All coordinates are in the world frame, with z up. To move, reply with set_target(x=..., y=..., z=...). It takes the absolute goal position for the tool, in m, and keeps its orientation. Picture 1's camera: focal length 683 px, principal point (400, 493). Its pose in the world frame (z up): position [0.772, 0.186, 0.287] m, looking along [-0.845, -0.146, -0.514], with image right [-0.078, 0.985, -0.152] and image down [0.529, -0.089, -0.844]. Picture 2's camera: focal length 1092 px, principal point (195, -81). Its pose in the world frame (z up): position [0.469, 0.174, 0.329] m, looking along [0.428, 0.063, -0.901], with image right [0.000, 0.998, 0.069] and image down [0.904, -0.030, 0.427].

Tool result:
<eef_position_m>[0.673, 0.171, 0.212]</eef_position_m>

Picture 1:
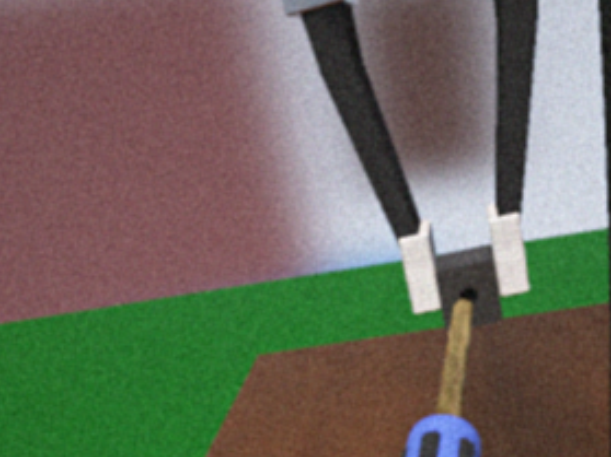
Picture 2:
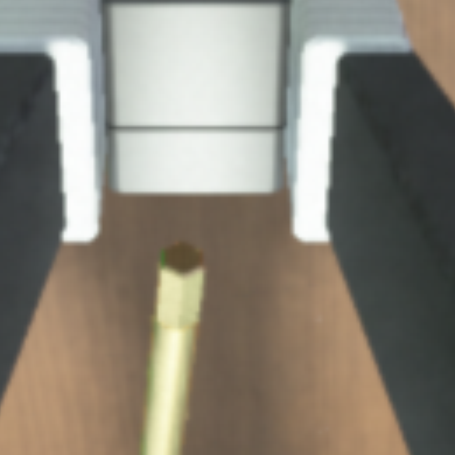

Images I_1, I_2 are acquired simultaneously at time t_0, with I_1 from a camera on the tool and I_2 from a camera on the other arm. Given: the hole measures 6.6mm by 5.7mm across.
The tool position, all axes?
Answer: [0.673, 0.171, 0.212]
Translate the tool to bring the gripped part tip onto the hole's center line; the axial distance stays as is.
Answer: set_target(x=0.673, y=0.173, z=0.210)
